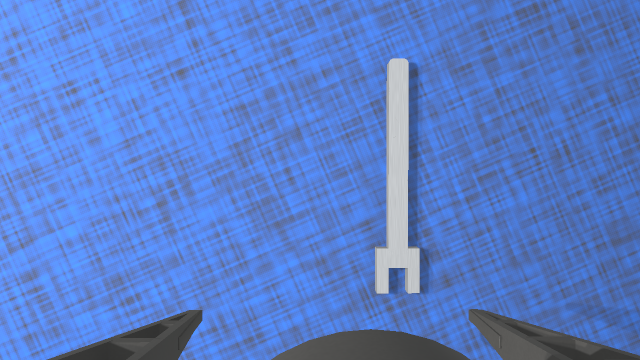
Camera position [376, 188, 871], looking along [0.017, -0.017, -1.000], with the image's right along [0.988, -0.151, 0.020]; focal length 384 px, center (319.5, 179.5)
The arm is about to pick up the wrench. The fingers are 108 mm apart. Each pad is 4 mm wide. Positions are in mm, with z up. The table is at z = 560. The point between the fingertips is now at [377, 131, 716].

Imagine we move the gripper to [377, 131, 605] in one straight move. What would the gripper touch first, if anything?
Nothing
